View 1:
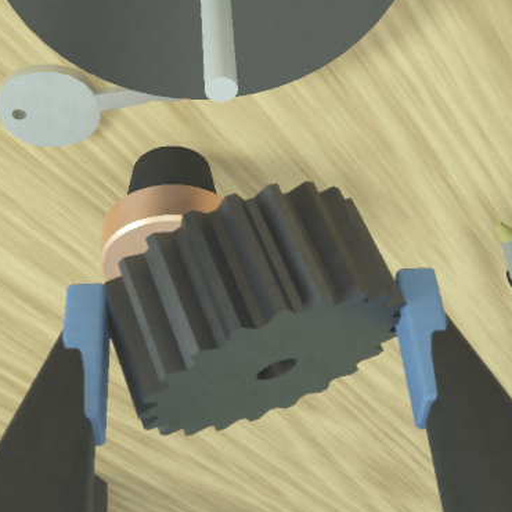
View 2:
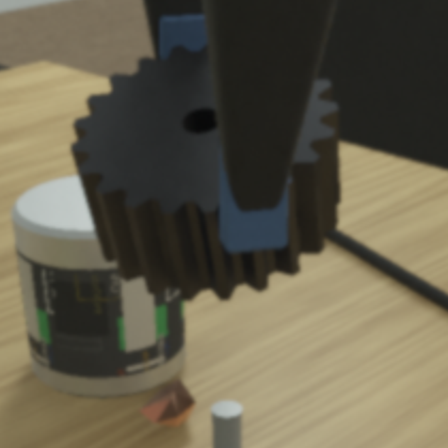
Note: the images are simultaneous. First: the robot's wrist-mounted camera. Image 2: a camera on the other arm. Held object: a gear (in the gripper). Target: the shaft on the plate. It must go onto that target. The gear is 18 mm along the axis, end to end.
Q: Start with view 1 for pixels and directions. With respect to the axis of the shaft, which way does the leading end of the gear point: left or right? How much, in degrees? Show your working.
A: Leading end at x=231, y=264
10 mm back along its center line: x=256, y=321
If it were straight, that would be at x=235, y=318
The difference has a component of 21.0 px right
At about 6.87 px/mm, that's 21.0 / 6.87 = 3.1 mm
Its tail end leans asin(3.1 / 10) = 18° that way, so its leading end points left
So: 18° left
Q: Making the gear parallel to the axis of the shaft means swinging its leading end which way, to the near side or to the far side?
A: far side
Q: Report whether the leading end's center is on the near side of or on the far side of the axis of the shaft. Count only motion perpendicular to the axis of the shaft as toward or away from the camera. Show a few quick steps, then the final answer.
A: View 1: leading end at x=231, y=264, shaft at x=221, y=90
View 2: leading end at x=217, y=211, shaft at x=226, y=408
Let g be the gap along the axis, d the offset away from view 1's camera, and s the offset to the right in view 1
s ≈ -0.1 mm
In view 1 it looks 26.3 mm out along the axis: 0.66 g + 0.75 d = 26.3
In view 2 it looks 32.8 mm out along the axis: 0.86 g - 0.13 d - 0.5 s = 32.8
Solving: g = 38.3 mm, d = 1.4 mm
So: far side
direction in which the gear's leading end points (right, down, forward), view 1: [-0.36, -0.80, 0.48]
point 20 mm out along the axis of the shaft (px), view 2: x=225, y=311
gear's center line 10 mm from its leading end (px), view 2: x=209, y=163
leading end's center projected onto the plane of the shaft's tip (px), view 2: x=220, y=409
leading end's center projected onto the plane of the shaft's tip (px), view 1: x=221, y=95
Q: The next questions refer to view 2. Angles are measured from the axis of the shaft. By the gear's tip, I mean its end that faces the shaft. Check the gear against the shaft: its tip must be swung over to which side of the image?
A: Left
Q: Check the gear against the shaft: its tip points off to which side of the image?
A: Right
